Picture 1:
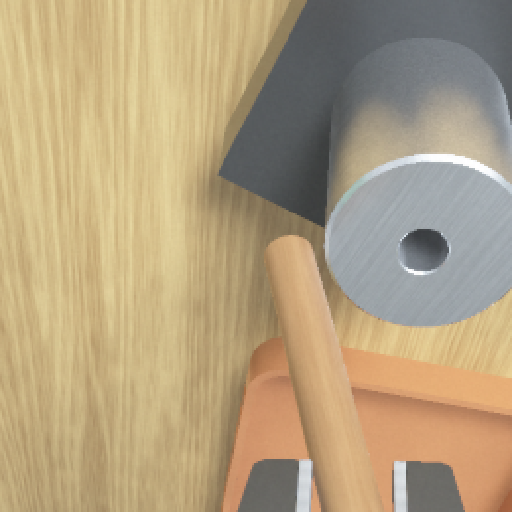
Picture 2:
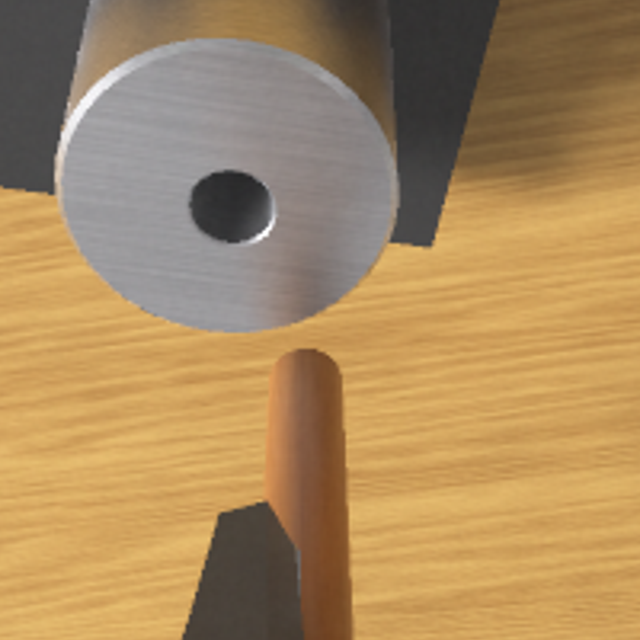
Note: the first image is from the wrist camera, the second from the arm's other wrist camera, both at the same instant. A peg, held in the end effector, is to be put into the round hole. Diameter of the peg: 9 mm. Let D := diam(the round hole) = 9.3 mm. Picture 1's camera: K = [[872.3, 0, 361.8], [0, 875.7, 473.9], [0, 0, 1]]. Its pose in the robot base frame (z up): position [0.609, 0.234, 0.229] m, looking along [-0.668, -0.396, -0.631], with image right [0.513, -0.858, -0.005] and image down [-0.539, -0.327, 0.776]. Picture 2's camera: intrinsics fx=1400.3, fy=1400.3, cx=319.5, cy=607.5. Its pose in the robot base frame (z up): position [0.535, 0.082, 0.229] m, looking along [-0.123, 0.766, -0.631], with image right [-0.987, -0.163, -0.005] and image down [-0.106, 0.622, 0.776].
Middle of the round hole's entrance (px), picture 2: (231, 209)
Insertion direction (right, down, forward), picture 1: [0.00, -0.78, 0.63]
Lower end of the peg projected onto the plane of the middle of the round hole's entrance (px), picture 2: (305, 368)
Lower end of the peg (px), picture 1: (288, 255)
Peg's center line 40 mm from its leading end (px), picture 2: (305, 570)
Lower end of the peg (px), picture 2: (305, 381)
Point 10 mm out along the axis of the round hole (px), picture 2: (227, 265)
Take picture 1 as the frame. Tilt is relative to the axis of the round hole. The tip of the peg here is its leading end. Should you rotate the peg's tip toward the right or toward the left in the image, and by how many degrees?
Toward the right, 13°
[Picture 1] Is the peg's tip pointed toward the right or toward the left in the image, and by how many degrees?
Toward the left, 13°
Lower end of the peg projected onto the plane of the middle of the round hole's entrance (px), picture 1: (289, 247)
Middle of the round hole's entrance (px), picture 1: (423, 252)
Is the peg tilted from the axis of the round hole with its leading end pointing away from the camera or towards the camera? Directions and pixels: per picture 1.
Towards
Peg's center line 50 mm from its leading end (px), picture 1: (346, 485)
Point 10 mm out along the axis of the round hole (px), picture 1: (425, 287)
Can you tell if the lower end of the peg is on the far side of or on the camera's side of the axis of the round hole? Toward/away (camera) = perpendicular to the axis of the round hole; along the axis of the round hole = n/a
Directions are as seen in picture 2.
Far side
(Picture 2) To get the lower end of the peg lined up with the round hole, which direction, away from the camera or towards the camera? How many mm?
Towards, 22.5 mm
